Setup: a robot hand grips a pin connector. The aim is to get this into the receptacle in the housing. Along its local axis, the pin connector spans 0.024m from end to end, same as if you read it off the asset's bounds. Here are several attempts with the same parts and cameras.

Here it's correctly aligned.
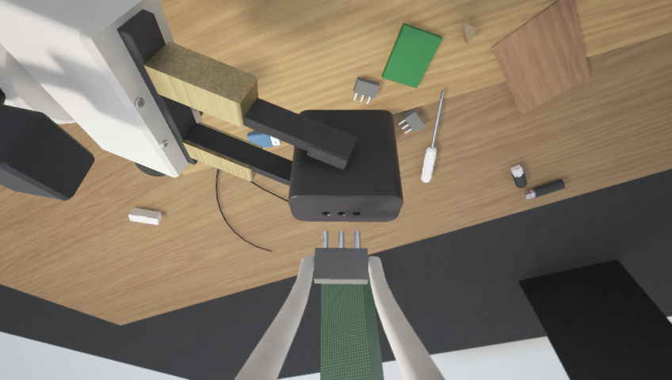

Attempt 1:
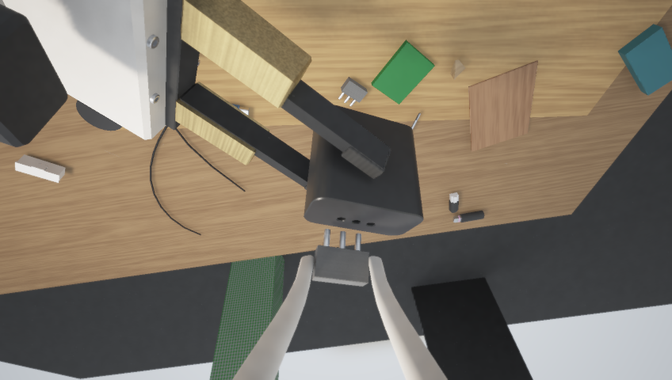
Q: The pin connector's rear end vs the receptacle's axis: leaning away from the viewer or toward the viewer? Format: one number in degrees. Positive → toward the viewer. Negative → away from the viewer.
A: -1
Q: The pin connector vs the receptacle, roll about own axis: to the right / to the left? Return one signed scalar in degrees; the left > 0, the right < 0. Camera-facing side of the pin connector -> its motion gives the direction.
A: +7
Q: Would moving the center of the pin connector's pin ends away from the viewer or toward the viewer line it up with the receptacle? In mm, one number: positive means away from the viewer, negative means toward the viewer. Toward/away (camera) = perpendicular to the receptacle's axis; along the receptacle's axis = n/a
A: -2.2
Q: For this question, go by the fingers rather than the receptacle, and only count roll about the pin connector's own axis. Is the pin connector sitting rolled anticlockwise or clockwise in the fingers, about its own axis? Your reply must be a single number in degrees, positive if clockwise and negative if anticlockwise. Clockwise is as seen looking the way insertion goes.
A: +12

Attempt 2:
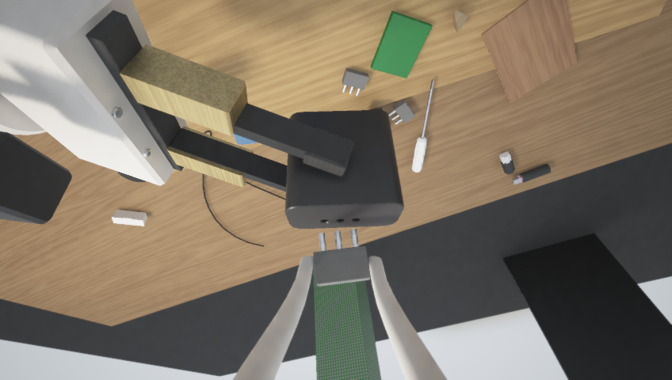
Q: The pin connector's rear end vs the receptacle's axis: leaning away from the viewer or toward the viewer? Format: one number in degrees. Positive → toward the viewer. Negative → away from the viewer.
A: -4
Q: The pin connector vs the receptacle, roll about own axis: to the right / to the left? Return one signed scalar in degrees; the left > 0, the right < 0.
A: +4
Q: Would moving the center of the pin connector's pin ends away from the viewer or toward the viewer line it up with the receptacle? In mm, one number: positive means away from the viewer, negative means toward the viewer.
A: -0.1
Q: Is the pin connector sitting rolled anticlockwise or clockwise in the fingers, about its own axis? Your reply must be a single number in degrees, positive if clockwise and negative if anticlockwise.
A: -3

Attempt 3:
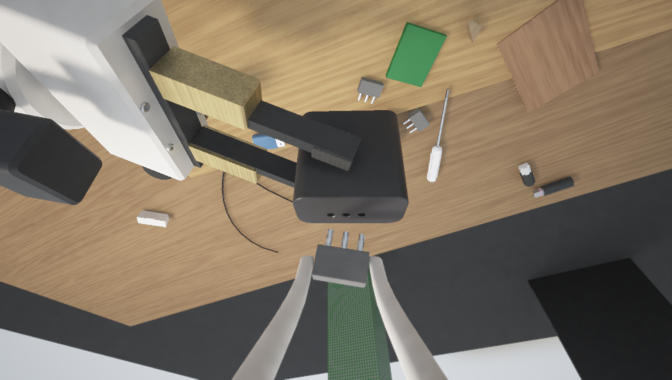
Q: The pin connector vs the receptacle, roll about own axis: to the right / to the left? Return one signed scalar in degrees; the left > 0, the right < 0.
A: -1
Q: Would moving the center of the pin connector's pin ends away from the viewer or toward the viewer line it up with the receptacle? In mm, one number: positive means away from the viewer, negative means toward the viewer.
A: 0.0
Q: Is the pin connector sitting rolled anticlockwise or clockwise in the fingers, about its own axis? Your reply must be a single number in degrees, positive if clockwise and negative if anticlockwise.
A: 0

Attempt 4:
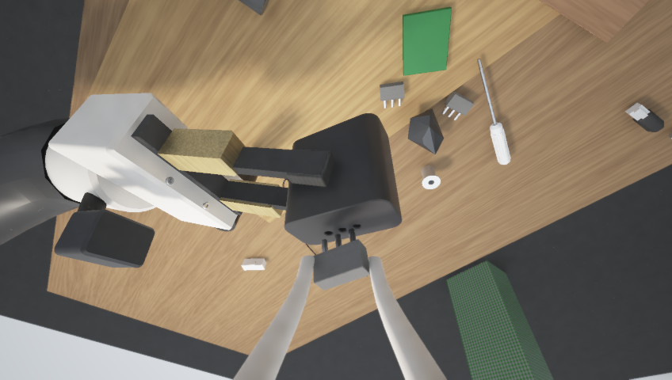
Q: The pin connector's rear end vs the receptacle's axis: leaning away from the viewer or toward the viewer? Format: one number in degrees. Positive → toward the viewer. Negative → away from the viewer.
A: +11
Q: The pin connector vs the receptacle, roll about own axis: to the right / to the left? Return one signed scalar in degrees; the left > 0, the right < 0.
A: +1
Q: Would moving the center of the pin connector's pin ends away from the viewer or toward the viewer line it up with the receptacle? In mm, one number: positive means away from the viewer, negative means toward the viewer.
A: -3.0
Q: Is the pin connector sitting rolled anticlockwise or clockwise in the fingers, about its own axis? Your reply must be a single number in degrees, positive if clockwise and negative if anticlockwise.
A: -28

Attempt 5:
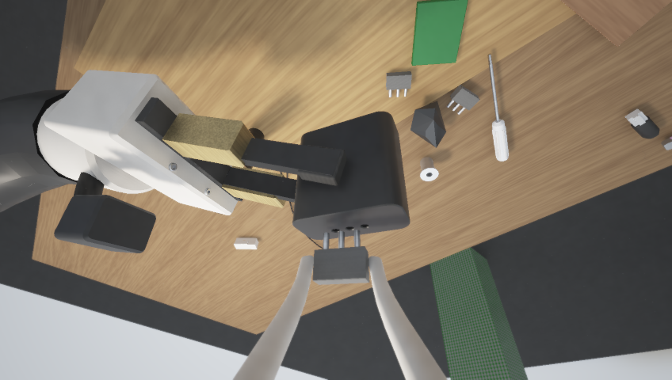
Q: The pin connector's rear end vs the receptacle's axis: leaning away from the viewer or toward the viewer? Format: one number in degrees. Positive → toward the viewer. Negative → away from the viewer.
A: 0
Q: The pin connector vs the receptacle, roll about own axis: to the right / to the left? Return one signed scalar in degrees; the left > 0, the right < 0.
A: -9
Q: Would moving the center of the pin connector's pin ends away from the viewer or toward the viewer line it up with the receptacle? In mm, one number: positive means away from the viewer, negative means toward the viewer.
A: +1.7
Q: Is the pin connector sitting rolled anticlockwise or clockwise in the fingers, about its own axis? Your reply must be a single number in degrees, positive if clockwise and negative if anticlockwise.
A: -14
